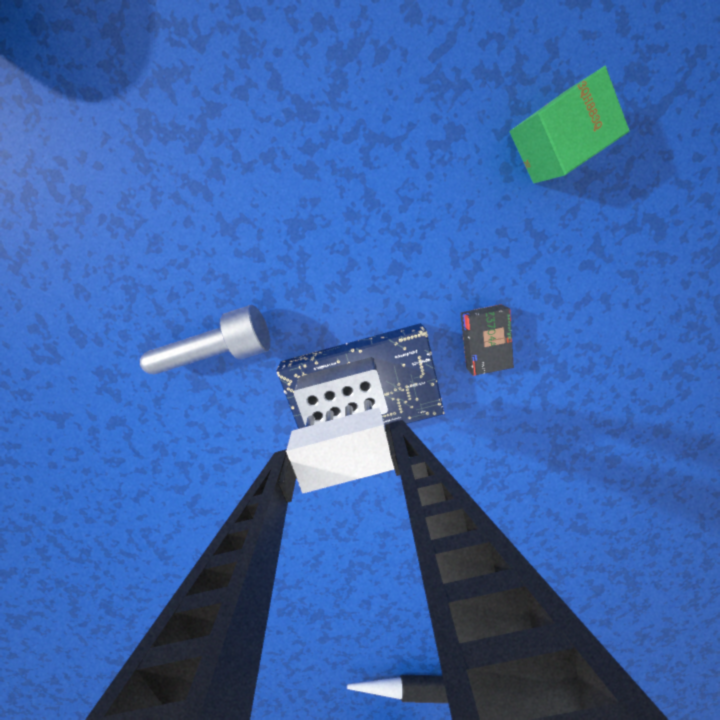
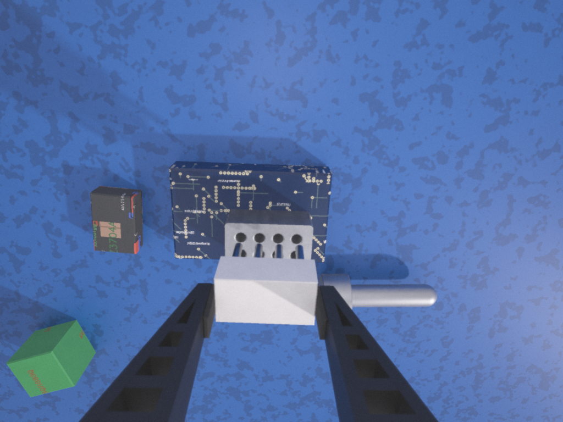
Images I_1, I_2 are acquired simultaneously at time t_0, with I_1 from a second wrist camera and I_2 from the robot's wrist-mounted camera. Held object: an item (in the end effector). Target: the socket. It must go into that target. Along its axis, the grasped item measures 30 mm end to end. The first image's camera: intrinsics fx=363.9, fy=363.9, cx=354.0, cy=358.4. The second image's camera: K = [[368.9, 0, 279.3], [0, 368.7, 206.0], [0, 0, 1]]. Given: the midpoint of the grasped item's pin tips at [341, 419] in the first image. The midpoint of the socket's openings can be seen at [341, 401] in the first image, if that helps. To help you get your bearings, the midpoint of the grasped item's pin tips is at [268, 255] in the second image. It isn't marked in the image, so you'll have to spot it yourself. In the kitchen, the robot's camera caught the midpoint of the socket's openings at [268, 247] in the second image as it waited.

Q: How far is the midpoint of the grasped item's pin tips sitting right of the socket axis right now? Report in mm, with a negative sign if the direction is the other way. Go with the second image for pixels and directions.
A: +0.2

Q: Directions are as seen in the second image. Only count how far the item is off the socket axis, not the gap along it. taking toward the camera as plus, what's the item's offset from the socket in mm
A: +2.2 mm

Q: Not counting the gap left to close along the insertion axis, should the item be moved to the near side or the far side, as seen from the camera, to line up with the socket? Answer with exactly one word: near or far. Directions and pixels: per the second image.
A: far

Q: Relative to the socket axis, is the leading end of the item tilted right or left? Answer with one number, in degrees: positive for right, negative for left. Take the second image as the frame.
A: +1
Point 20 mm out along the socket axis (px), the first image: [340, 424]
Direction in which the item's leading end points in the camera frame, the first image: [-0.03, -0.29, 0.96]
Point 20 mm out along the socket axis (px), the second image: [267, 270]
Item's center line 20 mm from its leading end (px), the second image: [266, 284]
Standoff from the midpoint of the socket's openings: 12.1 mm
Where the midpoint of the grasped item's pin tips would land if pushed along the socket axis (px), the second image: [269, 242]
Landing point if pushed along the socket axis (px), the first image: [342, 406]

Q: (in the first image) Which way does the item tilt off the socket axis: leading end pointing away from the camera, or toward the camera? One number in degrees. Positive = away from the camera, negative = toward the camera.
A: +2

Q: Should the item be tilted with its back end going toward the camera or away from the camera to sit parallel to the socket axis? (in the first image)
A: Away
